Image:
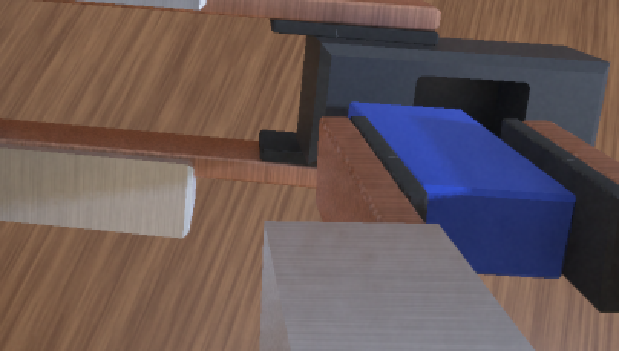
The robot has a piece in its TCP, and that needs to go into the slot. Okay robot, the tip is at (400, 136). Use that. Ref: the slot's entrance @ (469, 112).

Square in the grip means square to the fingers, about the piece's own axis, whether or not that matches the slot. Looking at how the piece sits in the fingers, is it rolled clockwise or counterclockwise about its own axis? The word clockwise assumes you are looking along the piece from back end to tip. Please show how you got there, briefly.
Across its tip, its midline runs from (396, 163) to (404, 108)
Square in the fingers, that would run from (398, 163) to (402, 108)
So it's rolled about 4° clockwise
So: Clockwise
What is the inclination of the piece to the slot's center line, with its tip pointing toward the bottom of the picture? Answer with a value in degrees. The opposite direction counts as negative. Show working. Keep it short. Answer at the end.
Tip at (400, 136)
30 mm back along its center line: (477, 217)
If it were straight, that would be at (472, 214)
The difference has a component of 2.9 px toward the bottom of the picture
At about 8.1 px/mm, that's 2.9 / 8.1 = 0.4 mm
Its back end leans asin(0.4 / 30) = 1° that way, so its tip points toward the top of the picture
So: -1
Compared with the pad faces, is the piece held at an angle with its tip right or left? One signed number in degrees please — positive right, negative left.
-2
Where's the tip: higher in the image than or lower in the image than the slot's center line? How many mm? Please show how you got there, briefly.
Tip at (400, 136), slot at (469, 112)
Gap along the axis ≈ 9.2 mm
Pushed straight in, it lands at (385, 119)
Its miss has a component of 6.9 px toward the bottom of the picture
Scale that way ≈ 5.77 px/mm
Offset = 6.9 / 5.77 = 1.2 mm
So: 1.2 mm lower
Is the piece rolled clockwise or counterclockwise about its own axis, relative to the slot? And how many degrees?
1° clockwise
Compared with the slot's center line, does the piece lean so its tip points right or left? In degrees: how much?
1° left
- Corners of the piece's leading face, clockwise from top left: (352, 104), (457, 112), (448, 166), (345, 159)
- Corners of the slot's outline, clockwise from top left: (417, 74), (531, 82), (520, 149), (408, 142)
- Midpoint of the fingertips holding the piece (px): (430, 161)
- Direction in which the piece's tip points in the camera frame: [-0.02, -0.22, 0.98]
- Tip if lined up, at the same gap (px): (490, 128)
